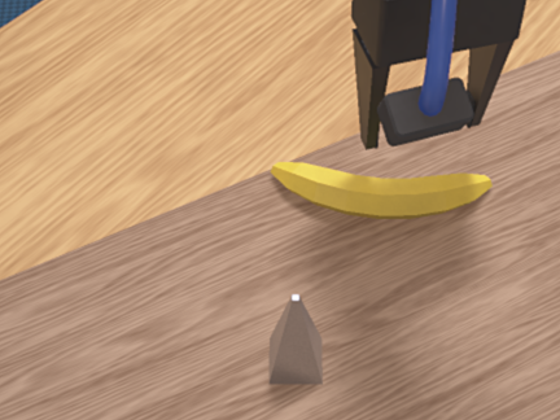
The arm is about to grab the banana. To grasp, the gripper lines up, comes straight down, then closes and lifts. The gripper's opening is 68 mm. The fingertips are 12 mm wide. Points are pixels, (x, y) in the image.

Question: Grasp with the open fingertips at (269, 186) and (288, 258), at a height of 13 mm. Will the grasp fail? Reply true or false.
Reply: true
